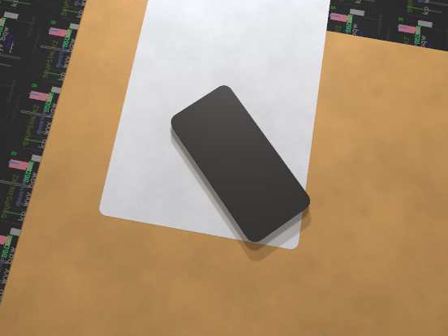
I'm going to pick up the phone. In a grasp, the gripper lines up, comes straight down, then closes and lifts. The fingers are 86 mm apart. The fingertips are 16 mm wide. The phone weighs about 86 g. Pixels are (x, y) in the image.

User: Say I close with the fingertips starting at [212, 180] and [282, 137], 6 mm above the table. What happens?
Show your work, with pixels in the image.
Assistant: Way in: a finger hits the phone at [216, 187].
Answer: A finger hits the phone on the way in.
